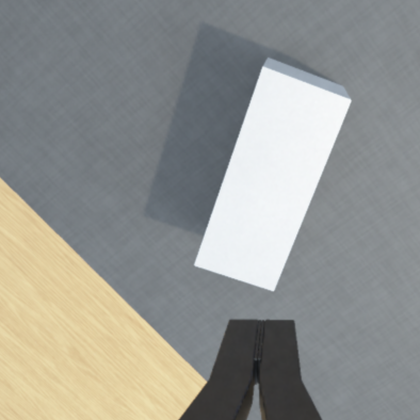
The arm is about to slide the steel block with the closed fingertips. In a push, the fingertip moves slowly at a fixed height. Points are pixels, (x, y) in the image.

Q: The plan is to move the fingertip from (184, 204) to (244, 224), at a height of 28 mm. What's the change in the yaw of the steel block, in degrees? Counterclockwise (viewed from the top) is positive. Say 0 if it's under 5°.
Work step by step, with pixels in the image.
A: In the image, it goes mostly right.
The center of mass is at (270, 173).
The push's line passes below the center of mass.
Pushing right, below the center of mass, turns it counterclockwise.
Answer: 24
